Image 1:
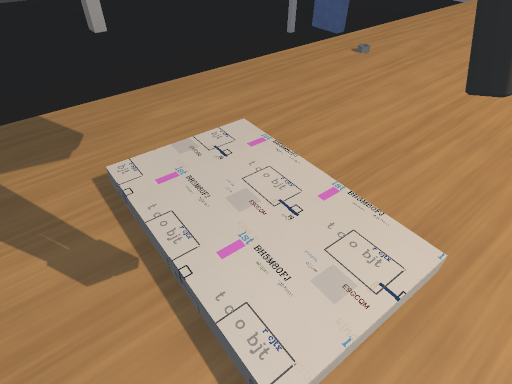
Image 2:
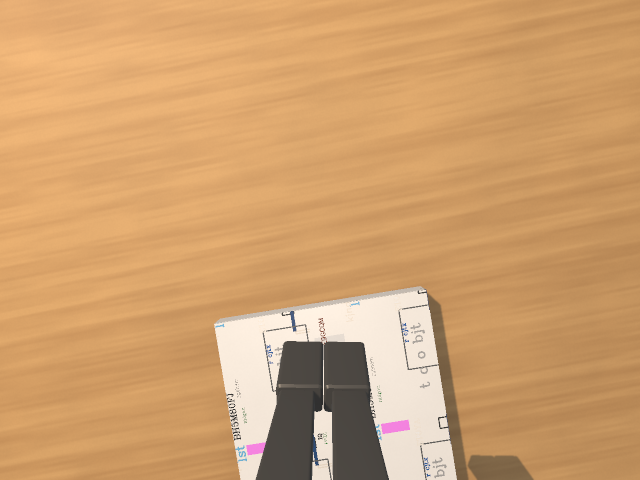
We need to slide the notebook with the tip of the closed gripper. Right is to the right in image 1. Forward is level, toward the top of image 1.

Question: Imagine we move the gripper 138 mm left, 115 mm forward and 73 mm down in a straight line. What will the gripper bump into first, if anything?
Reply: Nothing
